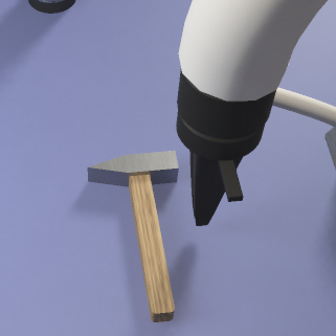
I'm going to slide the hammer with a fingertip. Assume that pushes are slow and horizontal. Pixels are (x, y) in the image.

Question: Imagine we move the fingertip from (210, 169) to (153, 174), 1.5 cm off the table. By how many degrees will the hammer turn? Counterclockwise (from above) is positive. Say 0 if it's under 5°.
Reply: 0
